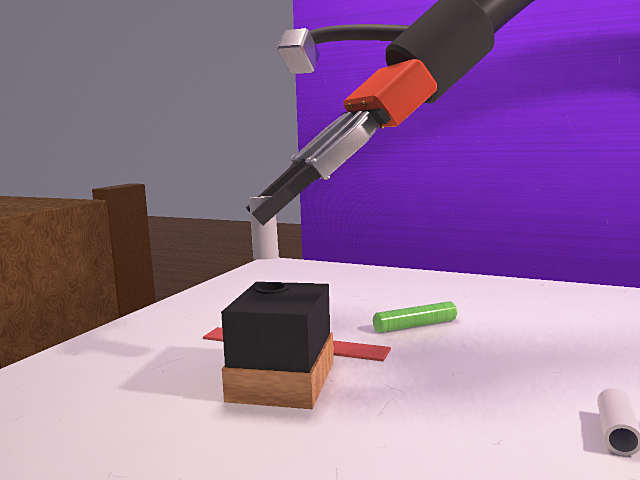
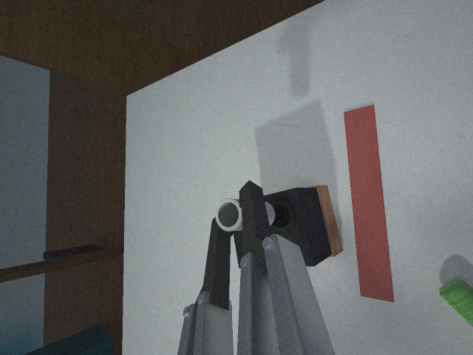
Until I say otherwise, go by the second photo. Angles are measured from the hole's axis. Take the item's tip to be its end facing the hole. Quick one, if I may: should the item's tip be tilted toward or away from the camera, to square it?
Toward
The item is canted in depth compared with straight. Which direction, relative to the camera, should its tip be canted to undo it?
Toward the camera
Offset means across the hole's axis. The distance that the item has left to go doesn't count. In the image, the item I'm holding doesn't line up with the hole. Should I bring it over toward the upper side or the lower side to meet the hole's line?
lower
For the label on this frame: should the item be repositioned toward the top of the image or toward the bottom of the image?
Bottom
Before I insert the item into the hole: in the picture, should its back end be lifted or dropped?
Dropped
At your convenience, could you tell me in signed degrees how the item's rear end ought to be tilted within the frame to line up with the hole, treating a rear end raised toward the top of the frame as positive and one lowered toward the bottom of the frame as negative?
-4°
